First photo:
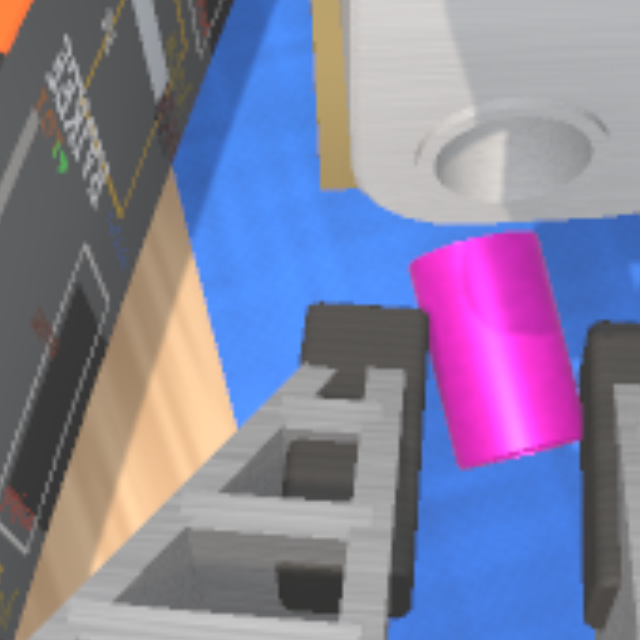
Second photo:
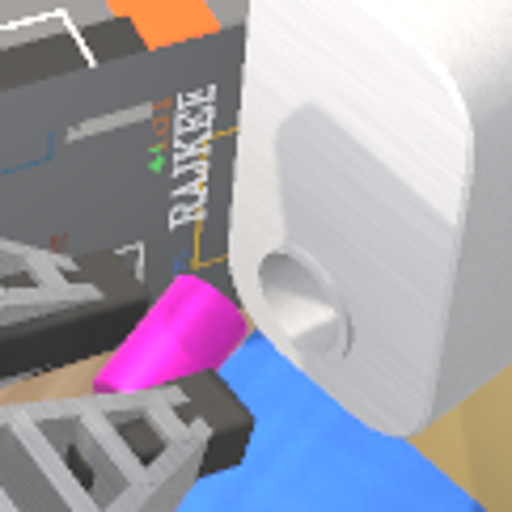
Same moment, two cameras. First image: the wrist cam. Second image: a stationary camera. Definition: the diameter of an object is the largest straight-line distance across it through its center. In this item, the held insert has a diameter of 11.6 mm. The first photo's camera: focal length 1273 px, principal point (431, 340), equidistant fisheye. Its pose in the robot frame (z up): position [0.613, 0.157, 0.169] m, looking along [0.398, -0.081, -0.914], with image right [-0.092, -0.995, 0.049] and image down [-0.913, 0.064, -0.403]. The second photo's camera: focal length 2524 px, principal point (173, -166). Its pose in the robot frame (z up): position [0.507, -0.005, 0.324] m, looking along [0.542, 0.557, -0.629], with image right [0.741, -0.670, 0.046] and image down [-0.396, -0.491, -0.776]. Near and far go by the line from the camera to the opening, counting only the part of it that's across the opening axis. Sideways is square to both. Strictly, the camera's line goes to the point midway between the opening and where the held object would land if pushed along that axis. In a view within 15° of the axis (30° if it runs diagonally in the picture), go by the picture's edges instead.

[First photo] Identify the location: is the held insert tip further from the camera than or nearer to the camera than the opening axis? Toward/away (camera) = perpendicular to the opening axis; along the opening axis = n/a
nearer
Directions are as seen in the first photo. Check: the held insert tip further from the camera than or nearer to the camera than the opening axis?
nearer
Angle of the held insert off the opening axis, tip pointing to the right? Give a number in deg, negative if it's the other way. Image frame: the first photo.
-7
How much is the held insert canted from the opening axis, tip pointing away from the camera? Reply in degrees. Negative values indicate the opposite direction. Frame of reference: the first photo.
-17
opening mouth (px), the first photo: (513, 161)
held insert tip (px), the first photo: (473, 251)
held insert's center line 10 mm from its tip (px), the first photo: (501, 363)
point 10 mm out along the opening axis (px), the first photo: (527, 255)
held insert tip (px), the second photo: (212, 305)
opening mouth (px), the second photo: (298, 302)
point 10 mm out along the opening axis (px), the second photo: (242, 341)
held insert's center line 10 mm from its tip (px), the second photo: (165, 363)
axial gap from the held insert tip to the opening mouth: 10.8 mm
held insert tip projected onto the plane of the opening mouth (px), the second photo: (272, 264)
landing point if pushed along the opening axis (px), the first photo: (460, 147)
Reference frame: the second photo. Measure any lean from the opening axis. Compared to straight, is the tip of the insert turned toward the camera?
Yes
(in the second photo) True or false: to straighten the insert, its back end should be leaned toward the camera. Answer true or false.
true
